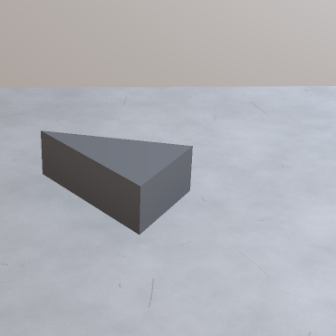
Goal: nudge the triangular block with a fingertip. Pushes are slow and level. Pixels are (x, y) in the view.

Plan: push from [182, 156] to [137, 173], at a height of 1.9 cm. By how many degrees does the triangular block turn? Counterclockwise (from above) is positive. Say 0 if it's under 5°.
-32
